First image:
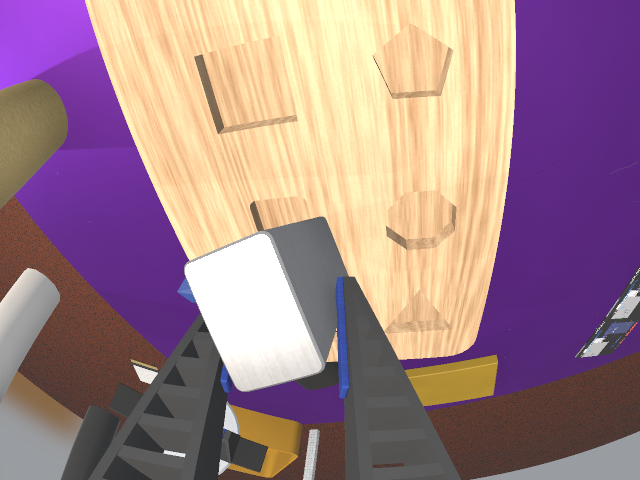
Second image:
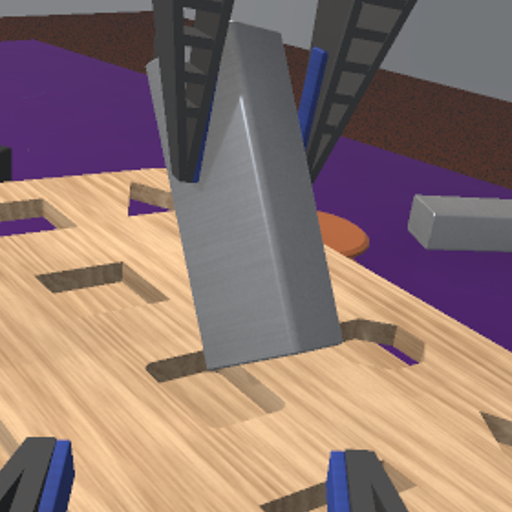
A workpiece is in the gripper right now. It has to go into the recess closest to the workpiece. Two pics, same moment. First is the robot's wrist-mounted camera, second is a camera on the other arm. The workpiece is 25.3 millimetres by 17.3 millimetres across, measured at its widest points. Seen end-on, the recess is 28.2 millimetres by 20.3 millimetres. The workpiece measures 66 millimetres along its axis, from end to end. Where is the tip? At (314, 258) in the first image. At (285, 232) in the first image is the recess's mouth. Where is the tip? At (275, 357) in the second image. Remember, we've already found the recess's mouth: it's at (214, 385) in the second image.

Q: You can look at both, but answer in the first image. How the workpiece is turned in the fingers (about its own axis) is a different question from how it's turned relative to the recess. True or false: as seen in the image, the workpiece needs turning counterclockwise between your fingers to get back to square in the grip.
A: False

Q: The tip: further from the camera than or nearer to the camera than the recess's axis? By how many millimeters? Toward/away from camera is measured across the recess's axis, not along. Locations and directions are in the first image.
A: Further, 2.2 mm

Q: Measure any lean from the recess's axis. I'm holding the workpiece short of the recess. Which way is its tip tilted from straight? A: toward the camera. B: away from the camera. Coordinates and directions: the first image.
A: B

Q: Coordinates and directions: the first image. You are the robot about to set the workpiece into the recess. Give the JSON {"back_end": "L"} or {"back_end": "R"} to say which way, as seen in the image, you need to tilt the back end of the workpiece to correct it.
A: {"back_end": "R"}
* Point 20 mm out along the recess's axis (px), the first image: (274, 271)
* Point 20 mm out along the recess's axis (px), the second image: (223, 301)
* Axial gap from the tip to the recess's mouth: 7.8 mm
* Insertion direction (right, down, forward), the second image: [-0.11, 0.87, 0.49]
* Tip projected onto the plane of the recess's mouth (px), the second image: (270, 389)
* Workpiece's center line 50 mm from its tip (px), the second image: (227, 123)

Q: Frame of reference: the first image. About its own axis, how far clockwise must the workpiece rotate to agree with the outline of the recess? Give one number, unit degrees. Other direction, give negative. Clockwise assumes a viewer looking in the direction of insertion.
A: 16.4

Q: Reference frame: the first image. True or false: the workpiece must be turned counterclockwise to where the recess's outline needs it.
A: False
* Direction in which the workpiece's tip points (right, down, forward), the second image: [0.20, 0.98, 0.02]
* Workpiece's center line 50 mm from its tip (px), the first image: (276, 295)
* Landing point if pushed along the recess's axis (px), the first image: (317, 243)

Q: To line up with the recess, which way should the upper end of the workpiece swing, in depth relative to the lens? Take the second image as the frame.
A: Toward the lens
